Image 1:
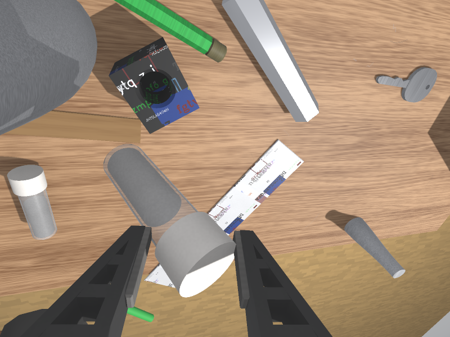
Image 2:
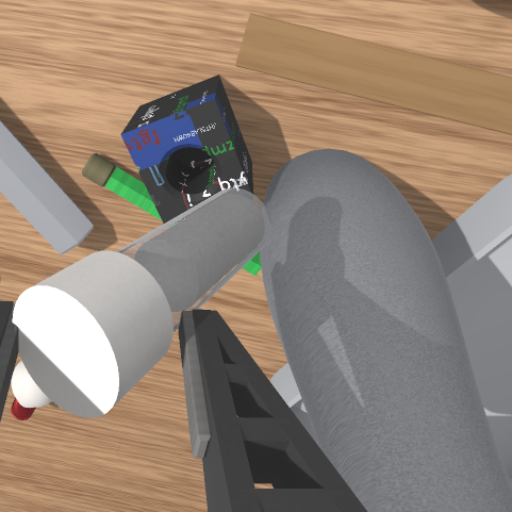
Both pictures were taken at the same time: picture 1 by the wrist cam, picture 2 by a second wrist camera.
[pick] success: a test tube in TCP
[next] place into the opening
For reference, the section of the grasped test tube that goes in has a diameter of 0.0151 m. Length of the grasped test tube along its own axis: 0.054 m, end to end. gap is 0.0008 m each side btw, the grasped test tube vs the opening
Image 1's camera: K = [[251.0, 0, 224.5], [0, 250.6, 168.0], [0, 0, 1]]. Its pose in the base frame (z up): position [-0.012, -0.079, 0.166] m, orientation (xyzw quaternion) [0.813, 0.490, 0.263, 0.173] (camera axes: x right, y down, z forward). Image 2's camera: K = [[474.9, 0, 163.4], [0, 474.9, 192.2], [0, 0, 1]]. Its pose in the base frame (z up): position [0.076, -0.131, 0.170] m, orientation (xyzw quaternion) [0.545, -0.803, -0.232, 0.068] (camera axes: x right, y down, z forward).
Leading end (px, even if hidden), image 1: (123, 160)
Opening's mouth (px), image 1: (155, 89)
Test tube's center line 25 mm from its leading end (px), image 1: (155, 201)
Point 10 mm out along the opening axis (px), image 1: (156, 95)
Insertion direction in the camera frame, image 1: [-0.26, -0.54, 0.80]
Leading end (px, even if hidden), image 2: (239, 220)
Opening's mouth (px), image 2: (189, 173)
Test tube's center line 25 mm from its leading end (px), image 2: (179, 265)
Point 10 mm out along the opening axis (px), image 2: (186, 187)
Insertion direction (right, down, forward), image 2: [0.14, -0.45, 0.88]
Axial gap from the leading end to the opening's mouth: 48.3 mm
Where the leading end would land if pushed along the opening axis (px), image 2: (240, 141)
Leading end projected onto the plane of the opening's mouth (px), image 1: (129, 113)

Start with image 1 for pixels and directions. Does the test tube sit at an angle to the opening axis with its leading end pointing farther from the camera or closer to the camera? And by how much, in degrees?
3° closer

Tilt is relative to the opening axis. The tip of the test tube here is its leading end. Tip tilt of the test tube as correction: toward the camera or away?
As correction, the tip should be tilted 3° away from the camera.

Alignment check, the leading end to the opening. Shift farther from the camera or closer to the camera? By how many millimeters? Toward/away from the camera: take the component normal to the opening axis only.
14.2 mm closer

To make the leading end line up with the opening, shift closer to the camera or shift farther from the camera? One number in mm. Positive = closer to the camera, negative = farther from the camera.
+14.2

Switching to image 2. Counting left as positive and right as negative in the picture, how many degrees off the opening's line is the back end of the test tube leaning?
25°

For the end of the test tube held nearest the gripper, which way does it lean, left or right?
left
